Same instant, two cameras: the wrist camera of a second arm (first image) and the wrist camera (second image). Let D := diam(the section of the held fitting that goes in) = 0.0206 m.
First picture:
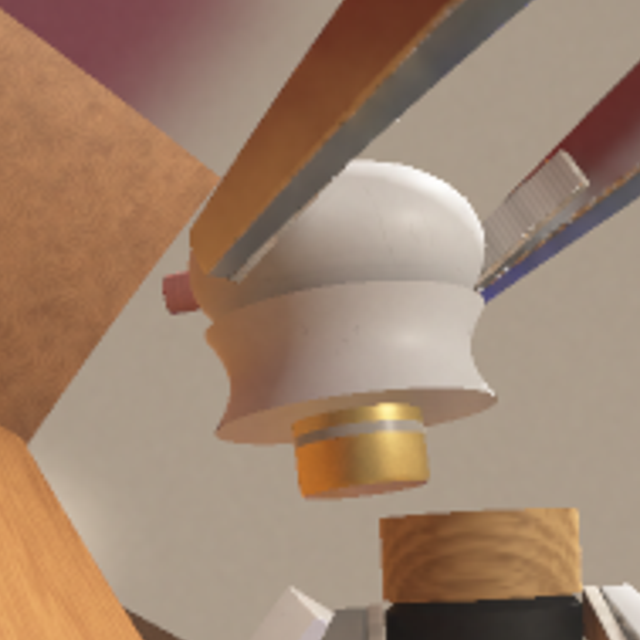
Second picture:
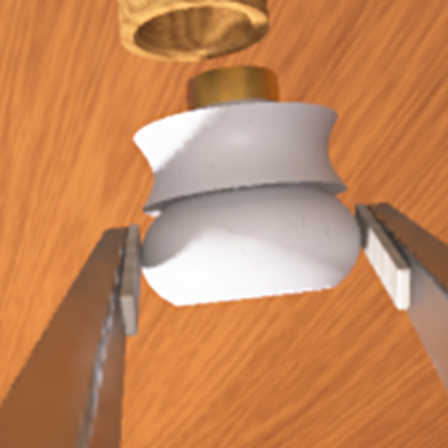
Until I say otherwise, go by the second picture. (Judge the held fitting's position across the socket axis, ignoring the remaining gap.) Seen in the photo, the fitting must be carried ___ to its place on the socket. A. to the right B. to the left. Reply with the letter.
B
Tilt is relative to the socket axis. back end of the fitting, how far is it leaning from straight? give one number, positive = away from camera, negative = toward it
+5°
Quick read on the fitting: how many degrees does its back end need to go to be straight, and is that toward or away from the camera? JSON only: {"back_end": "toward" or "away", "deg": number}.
{"back_end": "toward", "deg": 5}
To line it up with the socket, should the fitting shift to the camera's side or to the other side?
the camera's side
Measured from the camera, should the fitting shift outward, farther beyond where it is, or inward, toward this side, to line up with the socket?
Inward
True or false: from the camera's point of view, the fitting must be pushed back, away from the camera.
False
